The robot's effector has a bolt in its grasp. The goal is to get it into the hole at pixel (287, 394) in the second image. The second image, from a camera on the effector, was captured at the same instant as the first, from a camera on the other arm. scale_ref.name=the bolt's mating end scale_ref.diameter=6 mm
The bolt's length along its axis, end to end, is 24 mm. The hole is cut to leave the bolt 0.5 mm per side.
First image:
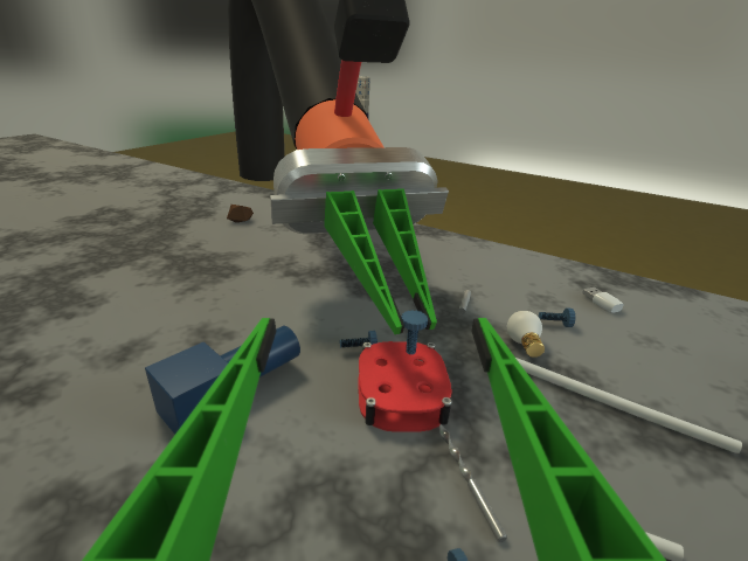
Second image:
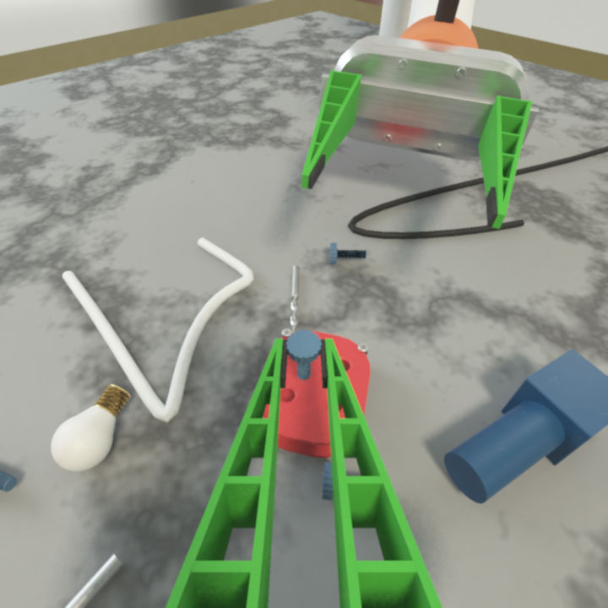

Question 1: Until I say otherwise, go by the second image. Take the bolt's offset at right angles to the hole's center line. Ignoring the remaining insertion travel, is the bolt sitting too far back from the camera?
Yes.
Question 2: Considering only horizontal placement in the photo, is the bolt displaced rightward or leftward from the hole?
It's displaced rightward.
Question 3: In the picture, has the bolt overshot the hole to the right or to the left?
It has overshot to the right.
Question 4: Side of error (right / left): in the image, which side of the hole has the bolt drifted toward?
Right
